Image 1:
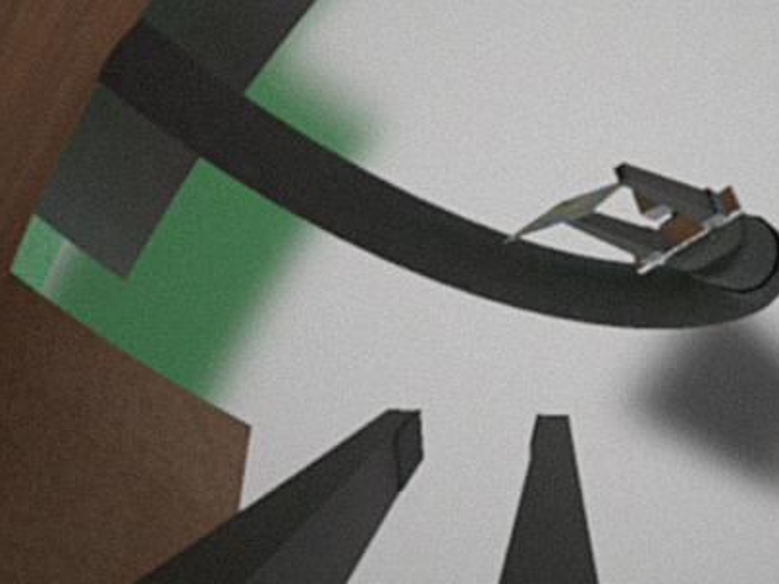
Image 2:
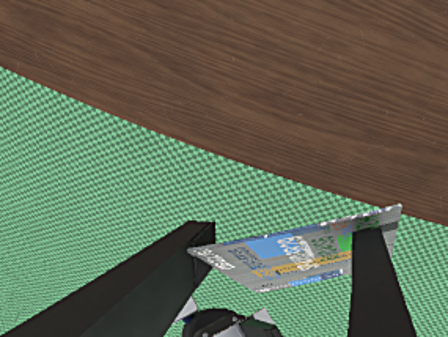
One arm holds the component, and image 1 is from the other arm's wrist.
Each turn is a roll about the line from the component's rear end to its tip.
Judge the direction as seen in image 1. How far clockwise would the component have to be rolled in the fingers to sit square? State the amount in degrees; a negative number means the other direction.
-14
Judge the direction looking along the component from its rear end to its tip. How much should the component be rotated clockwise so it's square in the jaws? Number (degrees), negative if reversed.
14
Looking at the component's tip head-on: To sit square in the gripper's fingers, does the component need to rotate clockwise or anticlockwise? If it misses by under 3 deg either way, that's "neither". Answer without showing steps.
Anticlockwise
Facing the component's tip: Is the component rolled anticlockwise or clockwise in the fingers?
Clockwise
